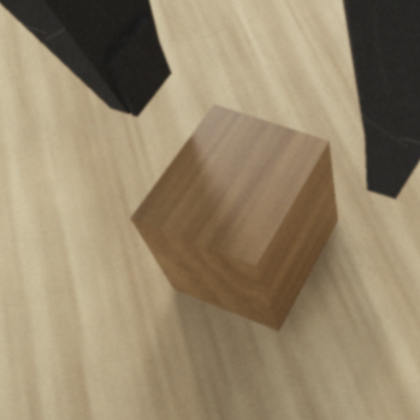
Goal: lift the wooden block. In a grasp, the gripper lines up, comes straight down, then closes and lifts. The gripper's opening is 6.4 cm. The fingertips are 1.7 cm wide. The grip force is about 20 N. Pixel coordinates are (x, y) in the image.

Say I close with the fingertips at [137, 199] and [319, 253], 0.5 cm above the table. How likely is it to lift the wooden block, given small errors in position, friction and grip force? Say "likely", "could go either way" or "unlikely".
could go either way
